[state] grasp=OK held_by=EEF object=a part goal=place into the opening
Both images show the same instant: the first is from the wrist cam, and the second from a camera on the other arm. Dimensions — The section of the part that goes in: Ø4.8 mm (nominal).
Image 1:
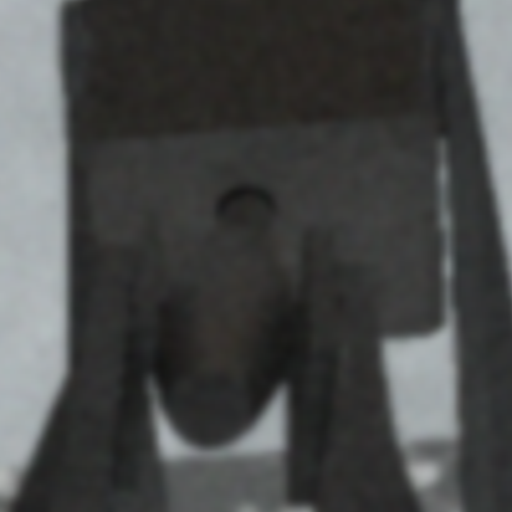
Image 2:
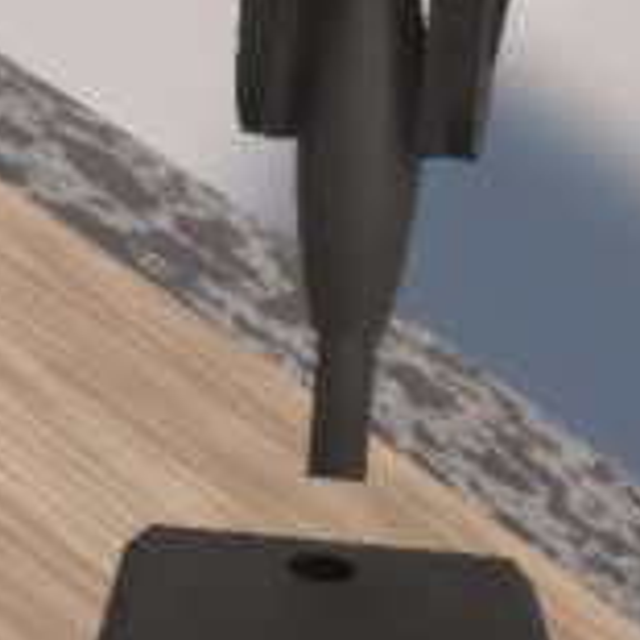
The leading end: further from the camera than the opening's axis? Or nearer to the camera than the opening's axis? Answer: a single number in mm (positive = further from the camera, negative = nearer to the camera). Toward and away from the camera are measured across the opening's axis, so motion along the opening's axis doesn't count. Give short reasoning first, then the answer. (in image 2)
Image 2: leading end at (336, 479), opening at (321, 566)
Image 1: leading end at (247, 220), opening at (246, 211)
Let g be the gap along the axis, d the offset away from image 2's camera, and s the offset to the right in image 2
s ≈ 0.4 mm
In image 2 it looks 7.0 mm out along the axis: 0.92 g + 0.4 d = 7.0
In image 1 it looks 0.8 mm out along the axis: 0.58 g - 0.81 d - 0.06 s = 0.8
Solving: g = 6.1 mm, d = 3.4 mm
So: +3.4

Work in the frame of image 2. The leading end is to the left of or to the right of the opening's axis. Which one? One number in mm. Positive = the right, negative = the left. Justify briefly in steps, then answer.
Leading end at (336, 479), opening at (321, 566)
Gap along the axis ≈ 6.1 mm
Pushed straight in, it lands at (328, 550)
Its miss has a component of 5.0 px to the right
Scale that way ≈ 12.55 px/mm
Offset = 5.0 / 12.55 = 0.4 mm
So: +0.4

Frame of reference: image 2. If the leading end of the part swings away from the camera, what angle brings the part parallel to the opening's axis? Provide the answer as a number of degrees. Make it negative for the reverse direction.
+19

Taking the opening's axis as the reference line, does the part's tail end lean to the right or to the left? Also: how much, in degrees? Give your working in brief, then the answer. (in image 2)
Leading end at (336, 479)
30 mm back along its center line: (363, 103)
If it were straight, that would be at (374, 97)
The difference has a component of 10.0 px to the left
At about 13.02 px/mm, that's 10.0 / 13.02 = 0.8 mm
Its tail end leans asin(0.8 / 30) = 2° that way, so its leading end points to the right
So: 2° left
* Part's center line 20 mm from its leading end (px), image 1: (233, 292)
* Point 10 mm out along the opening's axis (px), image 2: (334, 446)
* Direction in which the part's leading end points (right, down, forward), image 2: [-0.08, 0.99, 0.07]
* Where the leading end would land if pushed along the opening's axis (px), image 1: (248, 181)

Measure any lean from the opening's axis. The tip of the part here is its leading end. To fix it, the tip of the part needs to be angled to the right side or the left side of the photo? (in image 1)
It needs to be angled to the left side.

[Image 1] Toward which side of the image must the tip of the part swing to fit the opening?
Left

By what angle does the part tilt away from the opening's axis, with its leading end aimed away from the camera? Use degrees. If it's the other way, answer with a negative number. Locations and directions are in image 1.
+19
